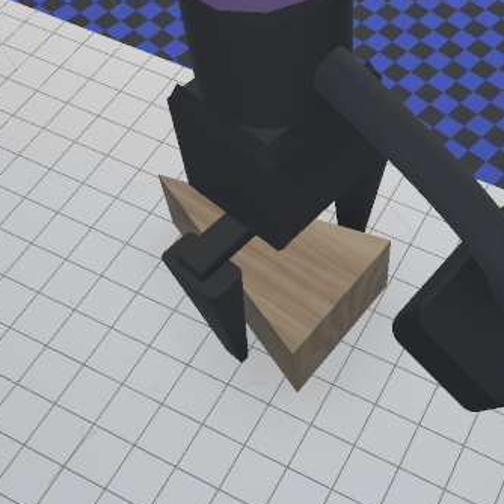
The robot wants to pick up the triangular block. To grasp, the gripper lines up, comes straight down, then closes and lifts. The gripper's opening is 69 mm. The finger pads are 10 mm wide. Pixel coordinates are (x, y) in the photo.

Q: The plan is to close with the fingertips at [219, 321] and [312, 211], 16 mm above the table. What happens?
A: It's held firmly, and lifts cleanly.
